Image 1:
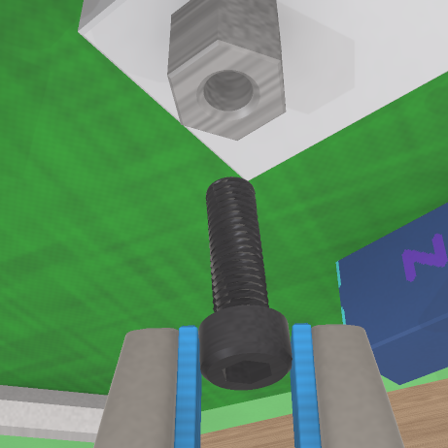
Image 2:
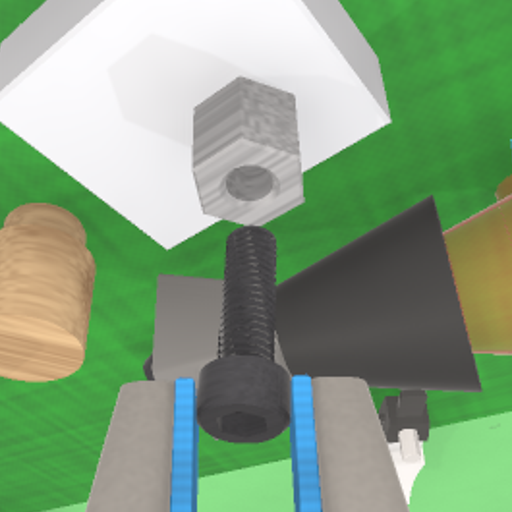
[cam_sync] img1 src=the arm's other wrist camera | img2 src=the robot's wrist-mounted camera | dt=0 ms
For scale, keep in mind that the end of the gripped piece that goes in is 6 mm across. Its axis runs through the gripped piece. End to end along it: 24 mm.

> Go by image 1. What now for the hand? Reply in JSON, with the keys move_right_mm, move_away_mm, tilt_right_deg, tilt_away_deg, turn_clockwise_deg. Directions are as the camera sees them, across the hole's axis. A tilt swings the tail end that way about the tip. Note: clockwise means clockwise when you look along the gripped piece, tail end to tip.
{"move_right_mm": -0.1, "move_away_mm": -3.7, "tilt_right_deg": -4, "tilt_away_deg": -1, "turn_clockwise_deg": 0}
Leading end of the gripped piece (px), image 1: [230, 192]
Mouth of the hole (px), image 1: [228, 96]
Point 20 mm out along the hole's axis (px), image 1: [229, 218]
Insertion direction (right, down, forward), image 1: [-0.01, -0.83, 0.56]
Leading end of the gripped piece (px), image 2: [251, 241]
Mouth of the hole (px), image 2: [249, 188]
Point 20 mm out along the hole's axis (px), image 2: [253, 311]
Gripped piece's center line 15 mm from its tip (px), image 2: [246, 348]
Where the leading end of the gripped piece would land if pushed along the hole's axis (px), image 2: [249, 166]
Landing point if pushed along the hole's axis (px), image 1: [229, 119]
